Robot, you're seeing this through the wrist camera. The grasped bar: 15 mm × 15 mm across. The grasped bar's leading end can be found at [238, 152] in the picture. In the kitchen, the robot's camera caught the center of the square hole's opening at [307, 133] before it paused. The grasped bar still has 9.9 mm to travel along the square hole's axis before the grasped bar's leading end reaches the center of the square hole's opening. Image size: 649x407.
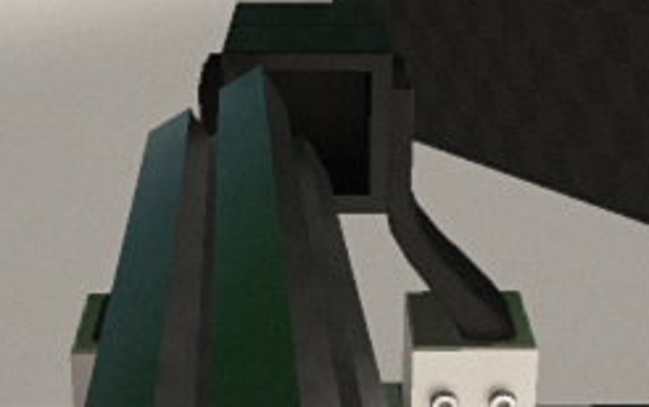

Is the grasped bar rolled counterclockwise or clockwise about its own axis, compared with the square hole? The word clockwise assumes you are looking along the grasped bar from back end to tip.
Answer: counterclockwise
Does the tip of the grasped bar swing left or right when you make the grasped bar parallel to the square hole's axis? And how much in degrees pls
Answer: right, 3 degrees
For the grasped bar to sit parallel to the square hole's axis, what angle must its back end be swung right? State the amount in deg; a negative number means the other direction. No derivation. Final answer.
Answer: -3
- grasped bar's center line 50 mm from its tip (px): [242, 290]
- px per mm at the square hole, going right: 8.2
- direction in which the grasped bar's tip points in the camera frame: [-0.11, -0.24, 0.97]
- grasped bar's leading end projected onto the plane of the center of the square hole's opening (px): [242, 134]
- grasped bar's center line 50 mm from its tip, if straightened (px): [216, 289]
